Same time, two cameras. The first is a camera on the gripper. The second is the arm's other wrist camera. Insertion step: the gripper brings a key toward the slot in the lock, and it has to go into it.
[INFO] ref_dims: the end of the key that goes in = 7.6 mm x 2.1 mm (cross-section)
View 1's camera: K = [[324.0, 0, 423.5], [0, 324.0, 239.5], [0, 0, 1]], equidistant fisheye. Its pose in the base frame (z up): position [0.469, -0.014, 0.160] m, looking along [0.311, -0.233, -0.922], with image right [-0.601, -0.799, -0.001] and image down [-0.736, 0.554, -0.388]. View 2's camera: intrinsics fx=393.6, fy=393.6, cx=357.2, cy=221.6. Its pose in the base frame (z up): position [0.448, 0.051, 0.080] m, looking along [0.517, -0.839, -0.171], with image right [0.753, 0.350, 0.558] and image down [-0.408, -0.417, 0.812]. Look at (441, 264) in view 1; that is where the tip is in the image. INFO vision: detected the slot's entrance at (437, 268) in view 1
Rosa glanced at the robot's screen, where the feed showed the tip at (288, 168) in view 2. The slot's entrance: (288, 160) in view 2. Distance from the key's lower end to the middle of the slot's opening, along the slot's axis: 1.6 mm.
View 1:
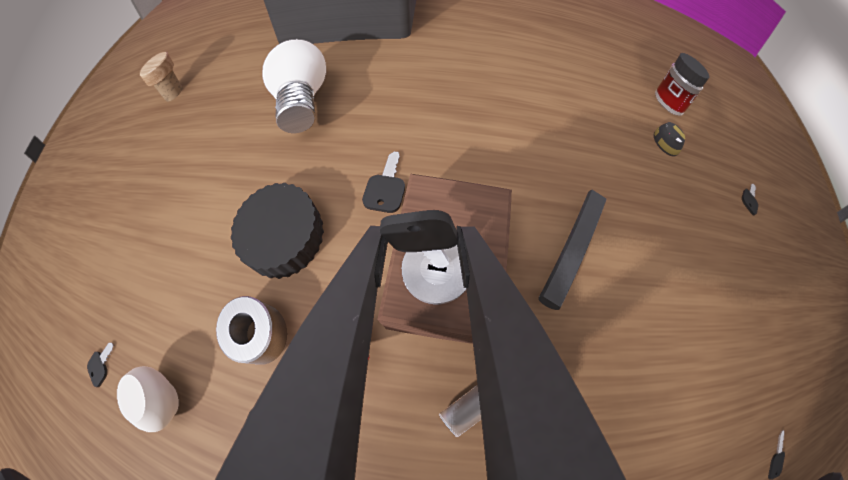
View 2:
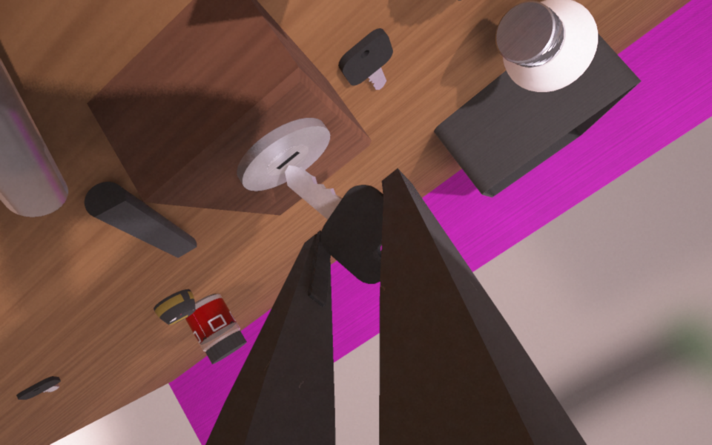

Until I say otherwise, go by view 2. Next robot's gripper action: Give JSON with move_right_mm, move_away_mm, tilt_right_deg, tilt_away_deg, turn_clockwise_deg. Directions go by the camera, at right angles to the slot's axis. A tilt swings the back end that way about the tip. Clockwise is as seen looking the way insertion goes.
{"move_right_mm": 1.1, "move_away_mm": -1.4, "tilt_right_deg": -15, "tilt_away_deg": 5, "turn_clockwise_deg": 10}
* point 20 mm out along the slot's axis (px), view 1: (439, 250)
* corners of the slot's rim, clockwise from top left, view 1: (428, 263), (447, 267), (446, 272), (427, 269)
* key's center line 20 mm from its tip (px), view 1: (428, 245)
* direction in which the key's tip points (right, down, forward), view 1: [0.27, 0.40, 0.87]
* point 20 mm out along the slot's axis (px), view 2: (326, 217)
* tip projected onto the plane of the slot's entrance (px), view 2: (285, 164)
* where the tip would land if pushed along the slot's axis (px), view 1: (441, 266)
